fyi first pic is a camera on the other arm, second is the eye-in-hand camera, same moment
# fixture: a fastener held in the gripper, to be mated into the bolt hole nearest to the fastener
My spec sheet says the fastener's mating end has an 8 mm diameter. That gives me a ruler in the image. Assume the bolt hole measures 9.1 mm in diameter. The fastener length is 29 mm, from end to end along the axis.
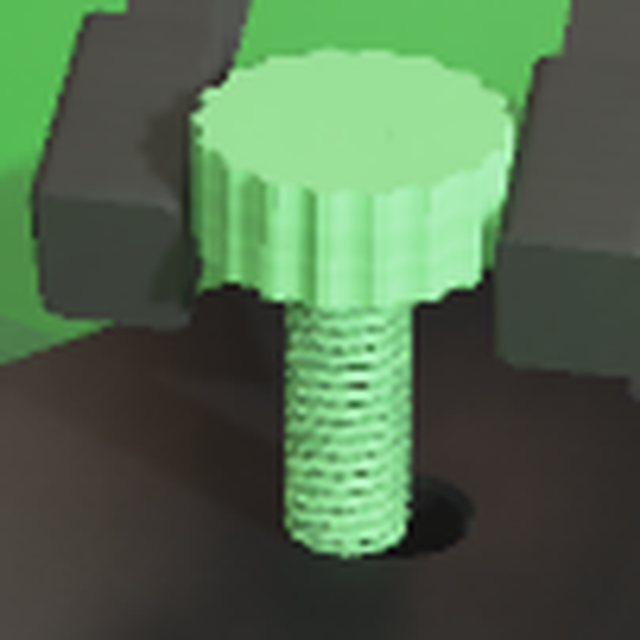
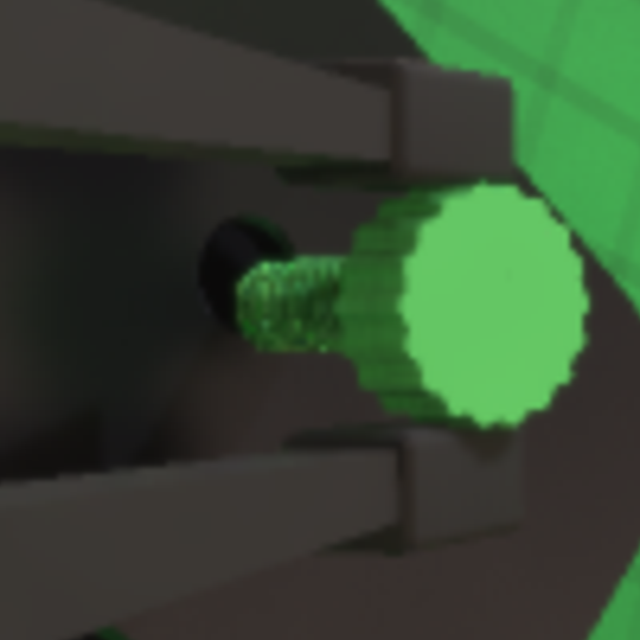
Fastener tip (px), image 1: (345, 524)
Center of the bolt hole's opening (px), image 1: (394, 513)
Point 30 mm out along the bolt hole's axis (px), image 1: (408, 91)
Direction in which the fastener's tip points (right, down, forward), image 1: [-0.01, 0.82, 0.57]
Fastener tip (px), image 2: (272, 306)
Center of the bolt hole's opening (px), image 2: (249, 274)
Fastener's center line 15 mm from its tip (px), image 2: (385, 305)
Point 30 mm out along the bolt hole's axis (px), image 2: (488, 267)
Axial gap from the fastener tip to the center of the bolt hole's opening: 0 mm
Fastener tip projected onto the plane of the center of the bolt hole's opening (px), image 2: (271, 306)
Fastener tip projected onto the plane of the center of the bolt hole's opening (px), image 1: (345, 526)

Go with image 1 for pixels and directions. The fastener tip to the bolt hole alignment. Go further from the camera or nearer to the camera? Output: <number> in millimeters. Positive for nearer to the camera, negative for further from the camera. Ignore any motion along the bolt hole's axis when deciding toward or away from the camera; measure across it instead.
-2

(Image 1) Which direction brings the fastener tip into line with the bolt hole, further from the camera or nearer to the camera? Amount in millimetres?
2 mm further

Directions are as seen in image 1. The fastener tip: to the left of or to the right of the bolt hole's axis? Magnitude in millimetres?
3 mm left

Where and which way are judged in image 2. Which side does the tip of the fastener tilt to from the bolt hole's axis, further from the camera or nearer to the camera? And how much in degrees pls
0.2 degrees further
